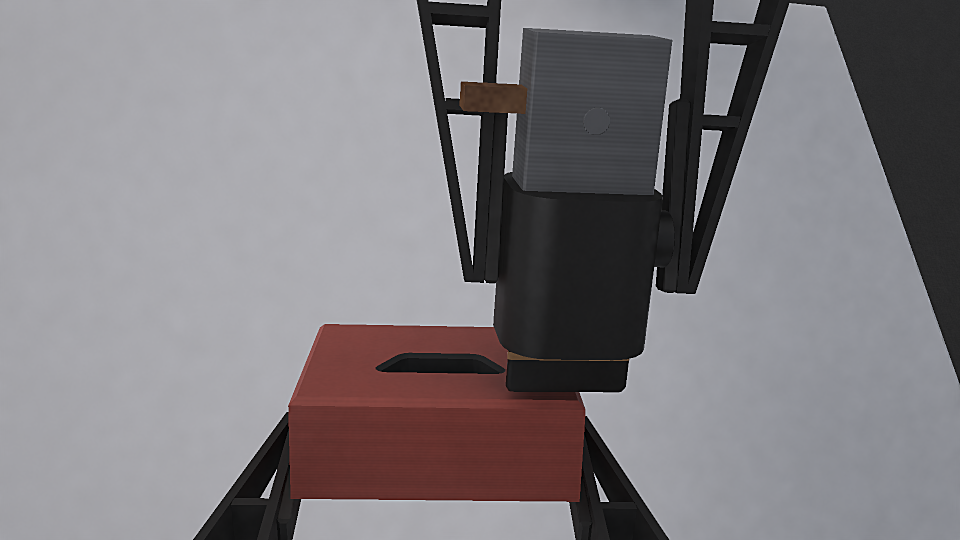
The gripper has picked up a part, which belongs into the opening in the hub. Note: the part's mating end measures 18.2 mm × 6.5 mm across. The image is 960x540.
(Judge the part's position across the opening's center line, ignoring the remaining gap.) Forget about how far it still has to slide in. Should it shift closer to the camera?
No

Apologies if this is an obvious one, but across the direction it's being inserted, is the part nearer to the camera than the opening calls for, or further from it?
nearer

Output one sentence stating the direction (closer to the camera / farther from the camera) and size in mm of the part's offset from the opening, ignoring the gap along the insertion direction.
The part is 8.7 mm closer to the camera.

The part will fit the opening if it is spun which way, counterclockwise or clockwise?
clockwise

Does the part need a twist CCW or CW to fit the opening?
It needs a 5° twist CW.

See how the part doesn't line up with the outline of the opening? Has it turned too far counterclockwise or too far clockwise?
counterclockwise

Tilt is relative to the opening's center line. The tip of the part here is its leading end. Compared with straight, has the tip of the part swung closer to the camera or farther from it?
farther

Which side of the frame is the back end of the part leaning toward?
Right

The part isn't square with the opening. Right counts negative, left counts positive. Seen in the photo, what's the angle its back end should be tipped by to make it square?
2°

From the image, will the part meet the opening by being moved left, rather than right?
Yes

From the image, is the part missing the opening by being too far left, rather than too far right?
No

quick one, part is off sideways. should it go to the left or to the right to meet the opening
to the left
